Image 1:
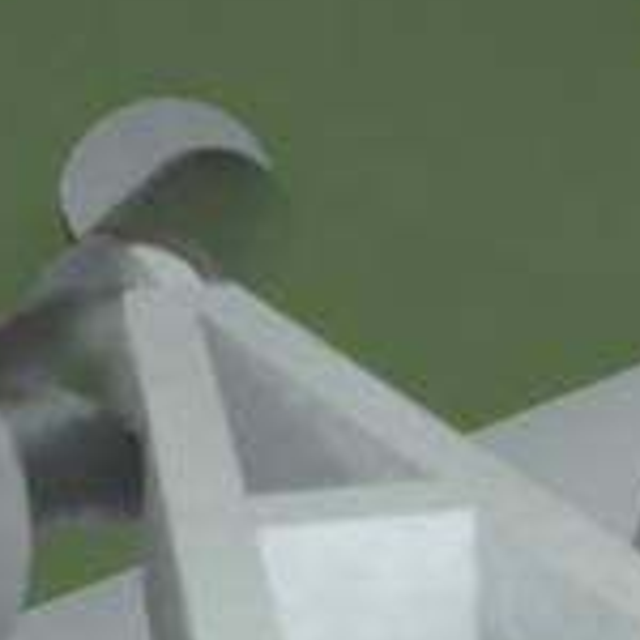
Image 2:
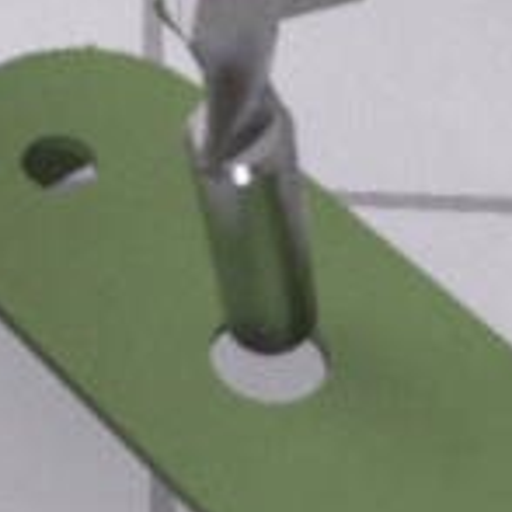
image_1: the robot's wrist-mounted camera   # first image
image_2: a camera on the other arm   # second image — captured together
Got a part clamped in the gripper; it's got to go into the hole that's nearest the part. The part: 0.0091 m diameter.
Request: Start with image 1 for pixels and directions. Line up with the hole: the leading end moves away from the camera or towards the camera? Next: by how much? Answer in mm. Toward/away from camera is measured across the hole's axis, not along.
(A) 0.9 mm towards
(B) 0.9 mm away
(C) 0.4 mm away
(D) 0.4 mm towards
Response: A
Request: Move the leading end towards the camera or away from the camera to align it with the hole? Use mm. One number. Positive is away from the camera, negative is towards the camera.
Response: -0.9
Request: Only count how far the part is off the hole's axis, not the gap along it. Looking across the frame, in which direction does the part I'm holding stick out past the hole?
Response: To the right.
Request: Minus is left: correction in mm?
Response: -2.4 mm
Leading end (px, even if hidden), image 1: [213, 229]
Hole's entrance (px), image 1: [167, 200]
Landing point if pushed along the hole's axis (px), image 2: [268, 333]
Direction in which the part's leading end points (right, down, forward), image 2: [0.19, 0.43, 0.88]
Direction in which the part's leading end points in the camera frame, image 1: [0.14, -0.19, 0.97]
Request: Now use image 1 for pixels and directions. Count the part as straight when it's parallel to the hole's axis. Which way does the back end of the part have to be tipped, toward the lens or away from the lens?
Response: Away from the lens
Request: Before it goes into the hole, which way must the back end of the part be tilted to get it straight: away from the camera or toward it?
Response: The back end must be tilted 16° away from the camera.
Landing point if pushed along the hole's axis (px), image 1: [212, 212]
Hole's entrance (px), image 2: [269, 354]
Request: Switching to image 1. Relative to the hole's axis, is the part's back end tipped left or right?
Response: Left
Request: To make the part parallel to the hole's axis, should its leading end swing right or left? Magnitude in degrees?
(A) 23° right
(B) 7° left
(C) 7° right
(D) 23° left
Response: B
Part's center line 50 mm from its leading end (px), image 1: [84, 388]
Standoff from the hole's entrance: 2.4 mm
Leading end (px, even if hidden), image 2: [271, 318]
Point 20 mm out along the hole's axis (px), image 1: [175, 356]
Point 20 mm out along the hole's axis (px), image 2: [300, 217]
